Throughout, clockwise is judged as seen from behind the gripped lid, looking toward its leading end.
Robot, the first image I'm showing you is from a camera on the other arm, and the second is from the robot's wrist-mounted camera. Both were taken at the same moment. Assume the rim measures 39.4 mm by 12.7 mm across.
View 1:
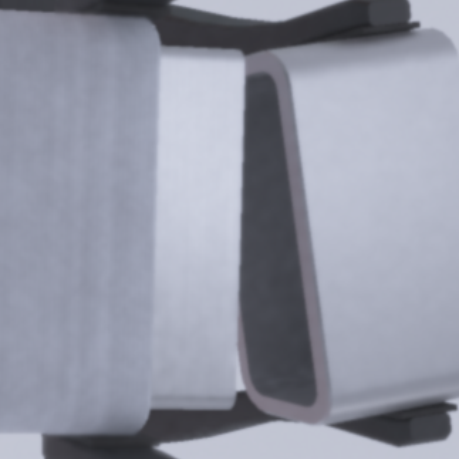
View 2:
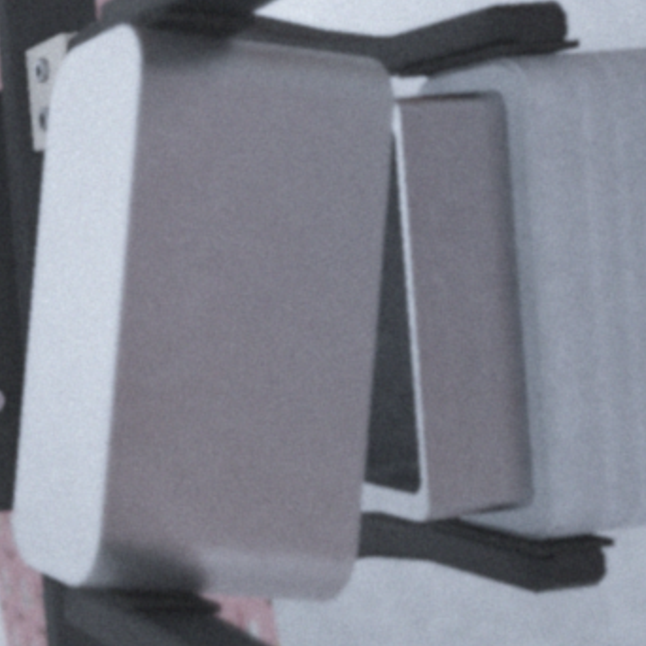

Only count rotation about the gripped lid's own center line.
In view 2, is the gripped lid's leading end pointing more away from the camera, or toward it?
away
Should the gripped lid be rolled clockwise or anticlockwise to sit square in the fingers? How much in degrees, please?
0.0 degrees
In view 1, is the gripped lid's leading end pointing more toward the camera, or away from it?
toward
